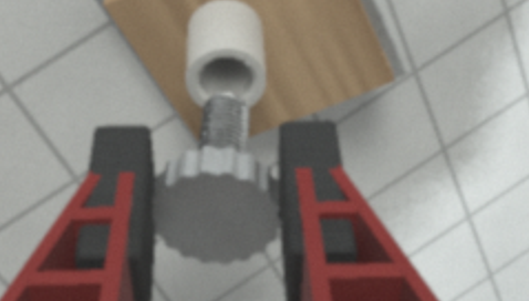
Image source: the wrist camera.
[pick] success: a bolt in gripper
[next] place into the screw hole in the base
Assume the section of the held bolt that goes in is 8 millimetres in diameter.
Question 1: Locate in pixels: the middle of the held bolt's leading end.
(226, 110)

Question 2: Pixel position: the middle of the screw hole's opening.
(226, 81)

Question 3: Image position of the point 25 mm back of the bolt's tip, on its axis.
(215, 216)

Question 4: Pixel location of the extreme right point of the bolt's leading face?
(249, 111)

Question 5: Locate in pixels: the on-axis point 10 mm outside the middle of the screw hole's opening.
(227, 119)

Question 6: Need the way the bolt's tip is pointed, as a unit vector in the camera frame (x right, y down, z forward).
[0.06, -0.67, 0.74]

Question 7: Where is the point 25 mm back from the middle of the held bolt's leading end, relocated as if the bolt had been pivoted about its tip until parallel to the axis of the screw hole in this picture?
(228, 217)

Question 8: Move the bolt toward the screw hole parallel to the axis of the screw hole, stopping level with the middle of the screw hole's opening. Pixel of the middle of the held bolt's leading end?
(226, 90)

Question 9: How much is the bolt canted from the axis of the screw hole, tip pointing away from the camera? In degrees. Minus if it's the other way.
0.4

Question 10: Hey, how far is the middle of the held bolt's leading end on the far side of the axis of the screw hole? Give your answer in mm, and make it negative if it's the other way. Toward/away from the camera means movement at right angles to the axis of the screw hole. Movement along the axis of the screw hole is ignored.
2

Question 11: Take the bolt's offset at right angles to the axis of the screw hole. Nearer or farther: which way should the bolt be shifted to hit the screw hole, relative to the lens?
Nearer
